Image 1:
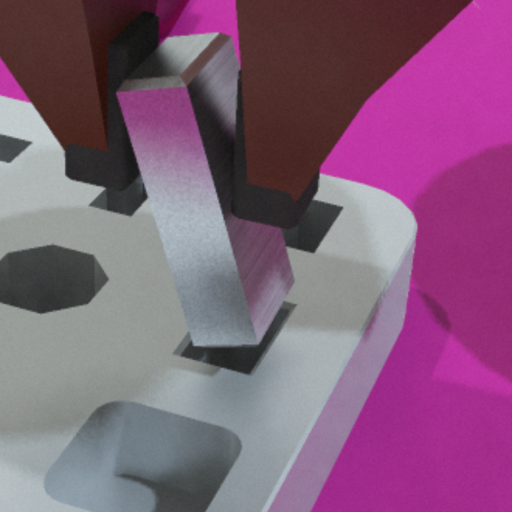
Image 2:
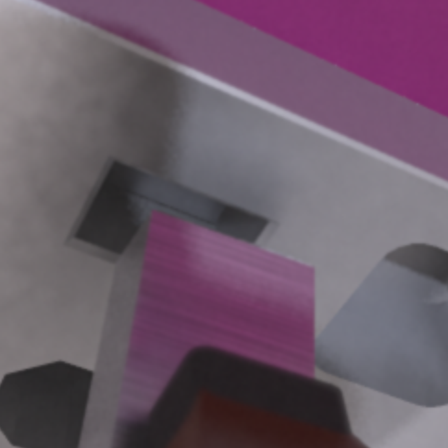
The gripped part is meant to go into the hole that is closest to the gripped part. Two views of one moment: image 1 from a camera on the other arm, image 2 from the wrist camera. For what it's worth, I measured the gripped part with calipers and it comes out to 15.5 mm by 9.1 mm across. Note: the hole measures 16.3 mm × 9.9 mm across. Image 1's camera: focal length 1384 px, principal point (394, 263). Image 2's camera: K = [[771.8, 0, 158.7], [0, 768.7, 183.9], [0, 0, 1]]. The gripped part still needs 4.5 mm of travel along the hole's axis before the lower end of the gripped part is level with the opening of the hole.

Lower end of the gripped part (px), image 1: (247, 319)
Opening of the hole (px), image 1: (236, 328)
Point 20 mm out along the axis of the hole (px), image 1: (243, 205)
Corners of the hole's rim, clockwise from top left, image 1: (225, 288), (290, 306), (249, 371), (179, 352)
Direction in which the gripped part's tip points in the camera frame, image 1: [0.19, 0.86, 0.48]
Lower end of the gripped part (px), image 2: (214, 256)
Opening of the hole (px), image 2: (170, 234)
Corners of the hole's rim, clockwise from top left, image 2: (113, 164), (270, 226), (221, 296), (72, 242)
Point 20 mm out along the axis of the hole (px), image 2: (172, 396)
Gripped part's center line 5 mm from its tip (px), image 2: (209, 303)
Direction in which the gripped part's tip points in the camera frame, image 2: [0.13, -0.76, 0.64]
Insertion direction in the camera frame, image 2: [0.01, -0.55, 0.83]
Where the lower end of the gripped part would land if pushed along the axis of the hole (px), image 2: (211, 226)
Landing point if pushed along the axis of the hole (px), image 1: (245, 345)
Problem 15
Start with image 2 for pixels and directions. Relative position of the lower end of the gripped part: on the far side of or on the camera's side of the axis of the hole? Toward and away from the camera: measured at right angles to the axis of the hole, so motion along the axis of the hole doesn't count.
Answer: Camera's side
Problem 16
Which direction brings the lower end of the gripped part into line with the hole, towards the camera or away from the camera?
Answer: Away
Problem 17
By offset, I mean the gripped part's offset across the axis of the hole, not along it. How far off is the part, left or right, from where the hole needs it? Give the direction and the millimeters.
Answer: 3.9 mm right
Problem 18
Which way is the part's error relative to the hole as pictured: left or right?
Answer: Right
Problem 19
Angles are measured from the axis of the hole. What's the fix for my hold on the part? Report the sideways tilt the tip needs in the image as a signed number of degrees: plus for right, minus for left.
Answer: -8°
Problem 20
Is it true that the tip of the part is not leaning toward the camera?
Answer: No
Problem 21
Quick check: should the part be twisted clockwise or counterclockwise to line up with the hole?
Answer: clockwise
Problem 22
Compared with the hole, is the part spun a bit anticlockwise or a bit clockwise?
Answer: anticlockwise
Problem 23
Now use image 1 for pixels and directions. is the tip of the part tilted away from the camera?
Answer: no
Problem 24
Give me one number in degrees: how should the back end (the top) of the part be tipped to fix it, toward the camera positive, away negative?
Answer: +6°
